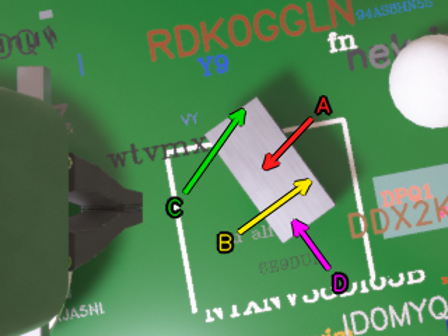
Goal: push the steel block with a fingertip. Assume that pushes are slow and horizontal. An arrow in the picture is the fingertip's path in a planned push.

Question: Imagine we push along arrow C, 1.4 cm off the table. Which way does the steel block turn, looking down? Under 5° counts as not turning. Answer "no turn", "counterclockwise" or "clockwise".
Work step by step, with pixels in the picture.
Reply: The push goes from (185, 191) to (242, 111).
In the picture, it goes mostly up.
The center of mass is at (273, 170).
The push's line passes left of the center of mass.
Pushing up, left of the center of mass, turns it clockwise.
Answer: clockwise
